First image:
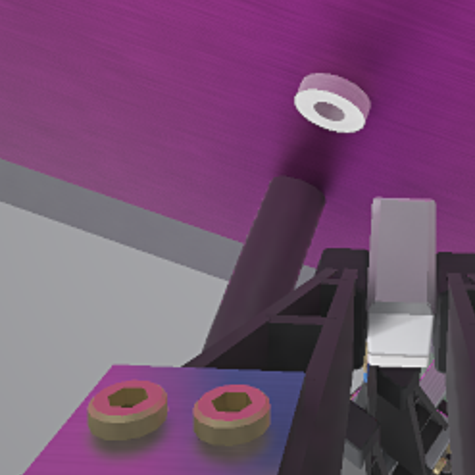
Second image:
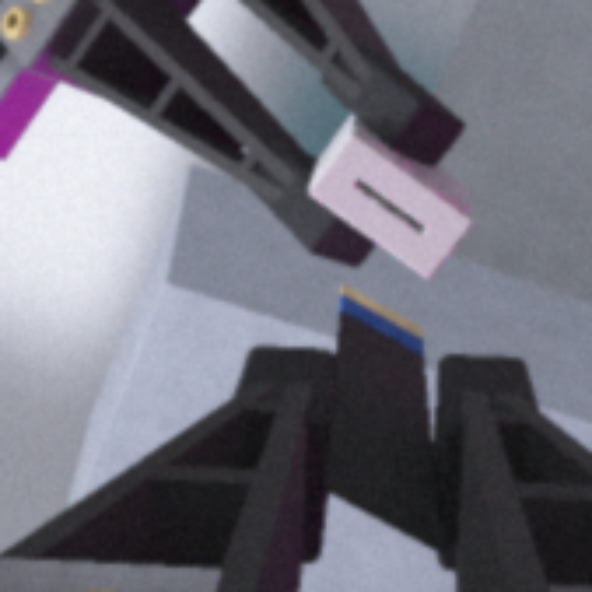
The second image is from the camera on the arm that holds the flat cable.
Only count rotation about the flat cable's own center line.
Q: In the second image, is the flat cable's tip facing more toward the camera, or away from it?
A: Away
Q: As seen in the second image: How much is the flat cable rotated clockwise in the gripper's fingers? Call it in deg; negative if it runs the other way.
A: 28.1
